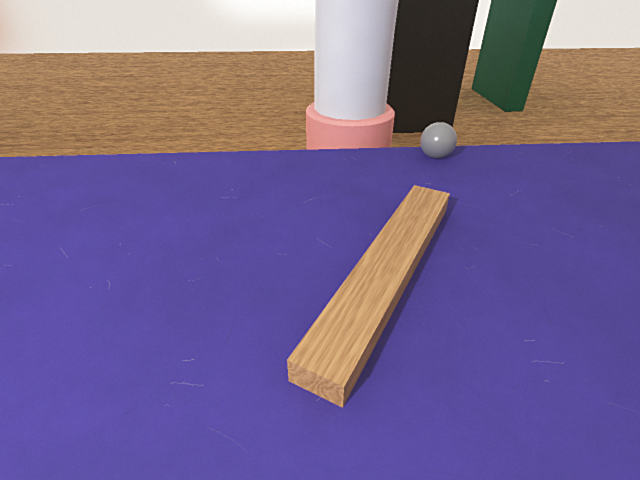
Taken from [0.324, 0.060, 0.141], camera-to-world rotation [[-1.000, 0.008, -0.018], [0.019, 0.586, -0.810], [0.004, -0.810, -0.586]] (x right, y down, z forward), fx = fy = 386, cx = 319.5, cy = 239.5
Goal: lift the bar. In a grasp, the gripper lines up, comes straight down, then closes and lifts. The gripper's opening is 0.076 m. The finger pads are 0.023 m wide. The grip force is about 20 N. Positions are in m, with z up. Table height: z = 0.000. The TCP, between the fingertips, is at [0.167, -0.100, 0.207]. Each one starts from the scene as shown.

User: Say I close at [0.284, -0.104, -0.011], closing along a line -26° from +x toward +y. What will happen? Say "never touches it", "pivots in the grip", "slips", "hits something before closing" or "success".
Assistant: hits something before closing

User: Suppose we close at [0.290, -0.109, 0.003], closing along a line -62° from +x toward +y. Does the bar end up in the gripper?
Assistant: Yes
